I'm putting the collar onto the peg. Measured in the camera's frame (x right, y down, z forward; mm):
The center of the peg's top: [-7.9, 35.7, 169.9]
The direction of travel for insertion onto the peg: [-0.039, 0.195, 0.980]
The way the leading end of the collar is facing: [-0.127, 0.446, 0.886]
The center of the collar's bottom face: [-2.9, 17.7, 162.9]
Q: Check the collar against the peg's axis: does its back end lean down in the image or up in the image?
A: up
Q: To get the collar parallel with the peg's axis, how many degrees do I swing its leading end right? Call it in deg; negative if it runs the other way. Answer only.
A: +5.1
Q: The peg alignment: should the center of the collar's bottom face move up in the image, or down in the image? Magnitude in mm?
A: down, 16.2 mm
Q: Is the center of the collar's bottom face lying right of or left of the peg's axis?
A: right
